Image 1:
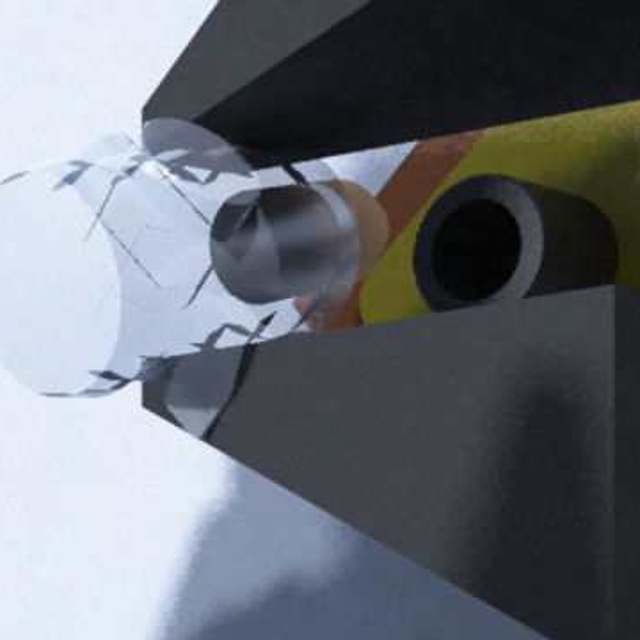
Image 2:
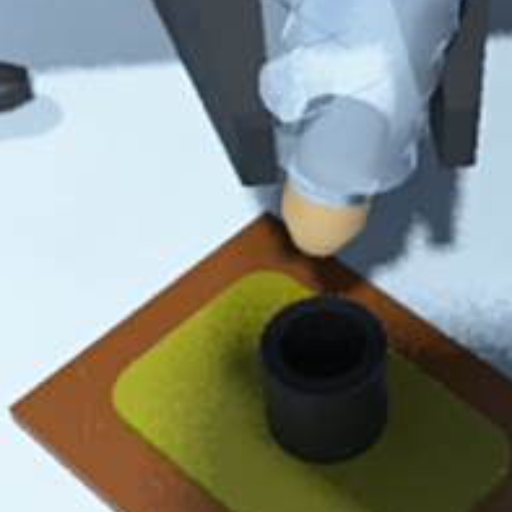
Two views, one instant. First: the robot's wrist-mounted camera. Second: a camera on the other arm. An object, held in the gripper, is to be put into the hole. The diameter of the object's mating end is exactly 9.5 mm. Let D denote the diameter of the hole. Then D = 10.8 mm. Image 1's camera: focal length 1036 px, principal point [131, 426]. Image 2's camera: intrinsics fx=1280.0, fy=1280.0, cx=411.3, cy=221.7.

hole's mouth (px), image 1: [474, 250]
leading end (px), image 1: [363, 227]
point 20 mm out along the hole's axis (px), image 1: [353, 227]
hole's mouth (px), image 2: [323, 344]
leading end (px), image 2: [316, 239]
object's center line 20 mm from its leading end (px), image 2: [352, 97]
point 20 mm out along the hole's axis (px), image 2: [316, 236]
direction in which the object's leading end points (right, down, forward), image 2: [-0.23, 0.74, 0.63]
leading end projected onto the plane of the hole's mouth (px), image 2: [322, 341]
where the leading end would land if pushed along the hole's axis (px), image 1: [478, 249]
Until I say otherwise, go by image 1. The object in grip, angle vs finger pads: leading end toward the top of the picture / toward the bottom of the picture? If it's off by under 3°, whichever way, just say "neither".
up
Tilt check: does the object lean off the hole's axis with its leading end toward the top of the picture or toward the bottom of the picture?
up
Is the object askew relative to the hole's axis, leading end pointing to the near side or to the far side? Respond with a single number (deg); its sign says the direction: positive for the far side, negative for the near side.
9
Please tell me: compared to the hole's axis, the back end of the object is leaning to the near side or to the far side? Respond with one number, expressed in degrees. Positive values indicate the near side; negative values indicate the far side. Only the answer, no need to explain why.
9
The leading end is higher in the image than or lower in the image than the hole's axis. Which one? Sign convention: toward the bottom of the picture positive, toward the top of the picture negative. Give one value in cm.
0.0
